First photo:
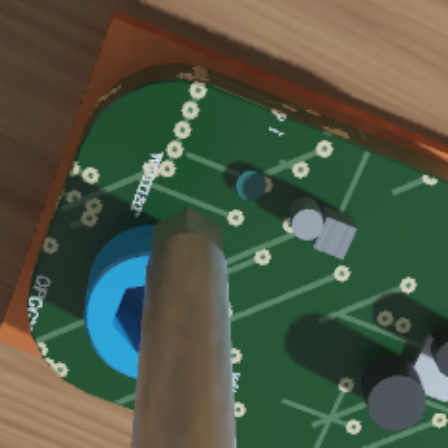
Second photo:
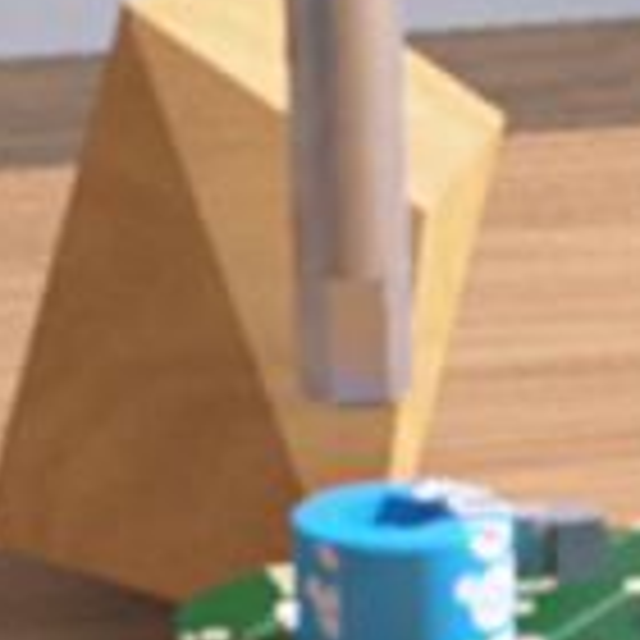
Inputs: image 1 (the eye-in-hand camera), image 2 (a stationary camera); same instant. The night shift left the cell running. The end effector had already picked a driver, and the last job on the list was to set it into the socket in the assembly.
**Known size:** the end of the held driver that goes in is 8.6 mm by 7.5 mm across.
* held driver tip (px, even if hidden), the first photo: (187, 243)
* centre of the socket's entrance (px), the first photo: (150, 318)
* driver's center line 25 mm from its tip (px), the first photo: (185, 324)
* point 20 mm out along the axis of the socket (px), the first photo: (147, 381)
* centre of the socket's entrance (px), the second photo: (399, 511)
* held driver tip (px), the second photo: (356, 394)
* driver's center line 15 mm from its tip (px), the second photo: (349, 198)
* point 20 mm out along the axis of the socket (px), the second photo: (388, 243)
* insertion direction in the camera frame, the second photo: [0.01, 0.95, 0.31]
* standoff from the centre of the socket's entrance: 5.8 mm
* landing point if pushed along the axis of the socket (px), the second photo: (359, 468)
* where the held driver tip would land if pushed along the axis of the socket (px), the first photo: (187, 228)
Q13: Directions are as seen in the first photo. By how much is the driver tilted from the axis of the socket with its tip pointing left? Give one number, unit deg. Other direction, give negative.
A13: 0
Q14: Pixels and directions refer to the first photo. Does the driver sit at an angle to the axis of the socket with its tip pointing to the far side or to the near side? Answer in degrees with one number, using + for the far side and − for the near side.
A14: -1
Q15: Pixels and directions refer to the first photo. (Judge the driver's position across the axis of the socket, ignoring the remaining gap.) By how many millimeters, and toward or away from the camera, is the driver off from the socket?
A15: 10.9 mm toward the camera.
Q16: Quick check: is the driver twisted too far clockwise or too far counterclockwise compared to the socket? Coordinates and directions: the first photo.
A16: counterclockwise
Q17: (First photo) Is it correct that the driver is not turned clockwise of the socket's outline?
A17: Yes
